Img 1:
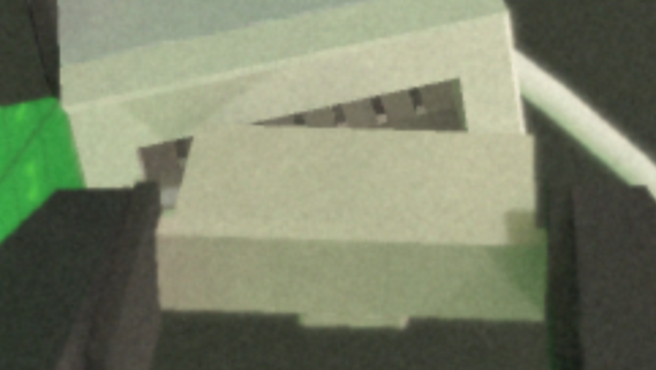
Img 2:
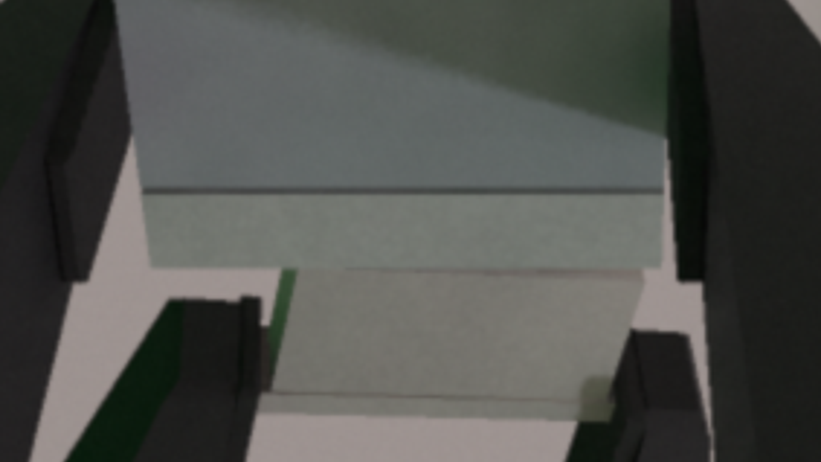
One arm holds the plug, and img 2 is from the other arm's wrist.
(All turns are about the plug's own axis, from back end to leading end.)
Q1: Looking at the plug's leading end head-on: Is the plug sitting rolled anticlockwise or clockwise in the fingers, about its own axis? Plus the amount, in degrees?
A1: 2.5 degrees anticlockwise

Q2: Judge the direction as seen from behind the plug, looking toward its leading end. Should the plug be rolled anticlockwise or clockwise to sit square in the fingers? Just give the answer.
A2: anticlockwise

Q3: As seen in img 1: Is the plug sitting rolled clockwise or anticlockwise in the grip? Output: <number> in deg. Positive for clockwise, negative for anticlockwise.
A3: 2.5

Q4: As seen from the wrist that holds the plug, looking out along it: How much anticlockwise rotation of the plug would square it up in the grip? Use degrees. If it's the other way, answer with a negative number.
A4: 2.5

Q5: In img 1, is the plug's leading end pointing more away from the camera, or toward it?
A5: away
